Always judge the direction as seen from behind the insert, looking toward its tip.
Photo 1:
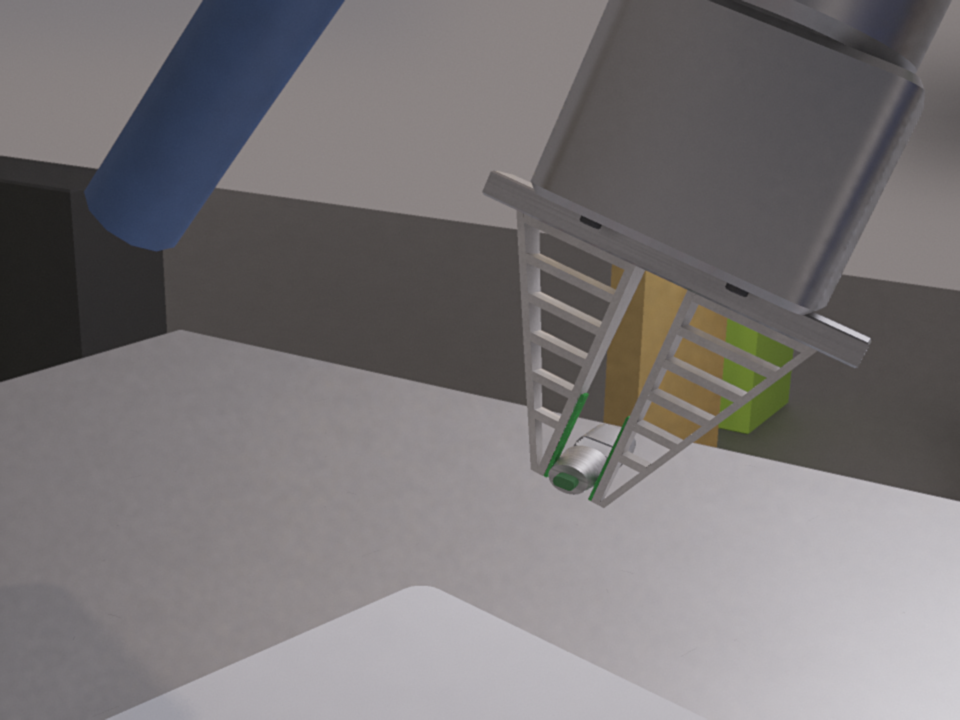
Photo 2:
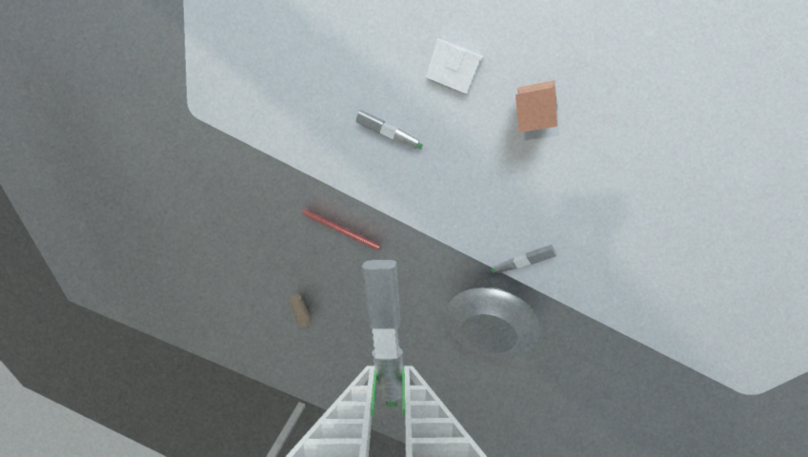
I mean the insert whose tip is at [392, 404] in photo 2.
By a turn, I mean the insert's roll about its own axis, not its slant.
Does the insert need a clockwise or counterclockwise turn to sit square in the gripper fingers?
counterclockwise

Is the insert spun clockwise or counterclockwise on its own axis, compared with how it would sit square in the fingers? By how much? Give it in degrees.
5° clockwise

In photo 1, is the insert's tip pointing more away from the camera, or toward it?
toward
